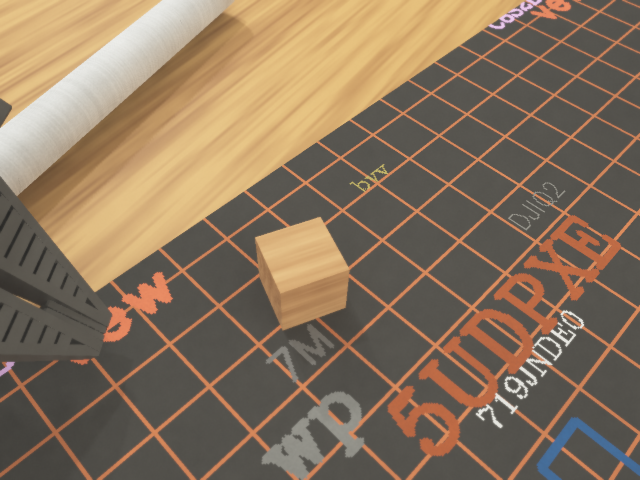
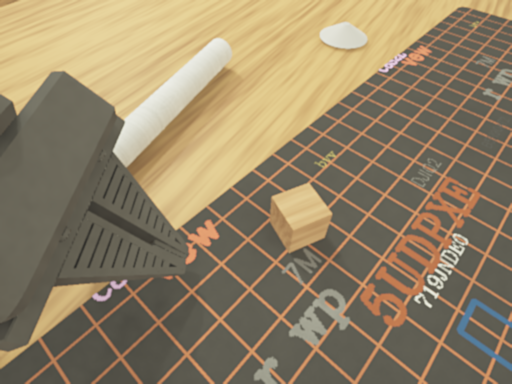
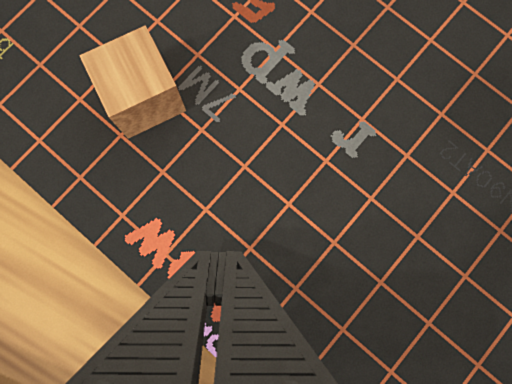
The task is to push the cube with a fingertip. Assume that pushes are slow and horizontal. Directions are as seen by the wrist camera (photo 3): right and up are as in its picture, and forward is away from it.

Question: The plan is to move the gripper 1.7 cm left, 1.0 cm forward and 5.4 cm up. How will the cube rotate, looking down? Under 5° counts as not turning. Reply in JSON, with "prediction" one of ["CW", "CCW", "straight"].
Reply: {"prediction": "CCW"}
